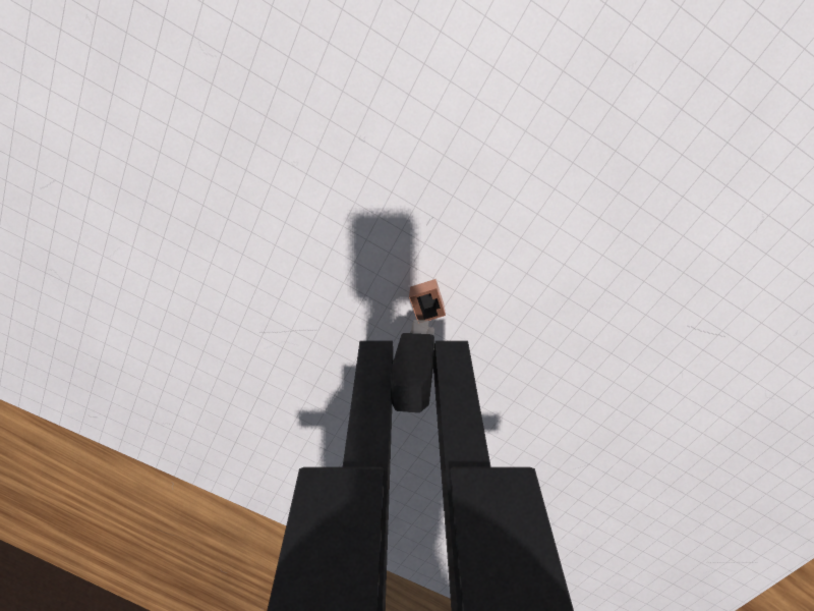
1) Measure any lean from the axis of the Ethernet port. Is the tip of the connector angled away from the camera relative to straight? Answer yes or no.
no

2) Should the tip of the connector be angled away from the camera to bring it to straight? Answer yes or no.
yes

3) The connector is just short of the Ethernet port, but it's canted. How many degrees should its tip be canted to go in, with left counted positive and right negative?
+5°

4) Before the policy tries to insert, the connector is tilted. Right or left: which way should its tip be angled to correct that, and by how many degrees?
Left, 5 degrees

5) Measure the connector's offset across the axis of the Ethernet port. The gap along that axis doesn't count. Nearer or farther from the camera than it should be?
farther

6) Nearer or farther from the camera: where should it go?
nearer

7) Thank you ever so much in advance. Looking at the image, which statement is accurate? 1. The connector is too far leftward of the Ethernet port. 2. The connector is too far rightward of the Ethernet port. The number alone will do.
1

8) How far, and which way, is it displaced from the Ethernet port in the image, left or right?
2.8 mm left

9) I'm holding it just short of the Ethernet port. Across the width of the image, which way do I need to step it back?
To the right.

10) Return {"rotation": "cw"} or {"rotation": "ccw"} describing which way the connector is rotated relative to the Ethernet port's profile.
{"rotation": "cw"}

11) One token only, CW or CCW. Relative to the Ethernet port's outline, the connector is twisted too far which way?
CW
